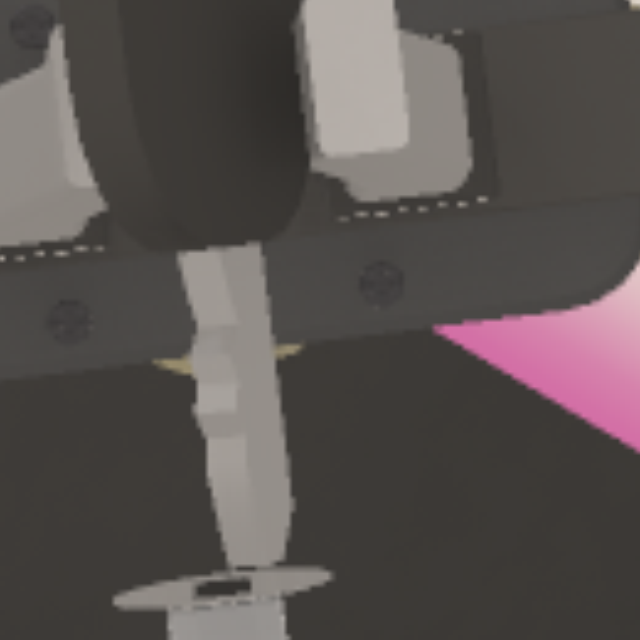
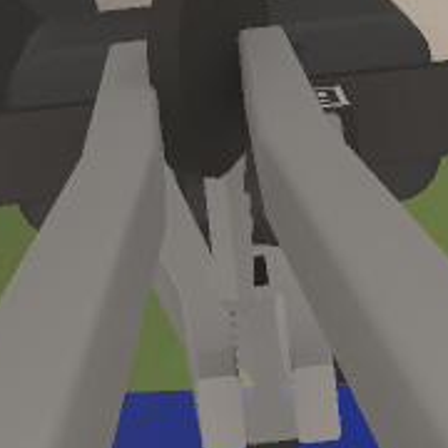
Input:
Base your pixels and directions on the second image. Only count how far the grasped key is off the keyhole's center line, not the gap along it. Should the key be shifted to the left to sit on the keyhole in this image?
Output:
No

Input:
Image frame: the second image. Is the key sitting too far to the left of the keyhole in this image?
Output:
Yes

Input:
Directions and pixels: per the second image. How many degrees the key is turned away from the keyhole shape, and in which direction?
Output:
26° clockwise

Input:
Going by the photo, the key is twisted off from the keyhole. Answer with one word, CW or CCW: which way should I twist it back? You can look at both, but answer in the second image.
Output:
CCW

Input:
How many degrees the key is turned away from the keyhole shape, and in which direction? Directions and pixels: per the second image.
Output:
26° clockwise

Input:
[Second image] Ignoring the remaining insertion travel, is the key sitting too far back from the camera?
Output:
No.

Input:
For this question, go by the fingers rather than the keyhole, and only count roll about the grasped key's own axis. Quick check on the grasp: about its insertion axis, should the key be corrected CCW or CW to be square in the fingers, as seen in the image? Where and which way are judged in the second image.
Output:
CCW

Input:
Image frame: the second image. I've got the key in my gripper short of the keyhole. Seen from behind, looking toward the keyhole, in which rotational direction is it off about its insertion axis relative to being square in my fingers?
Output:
Clockwise
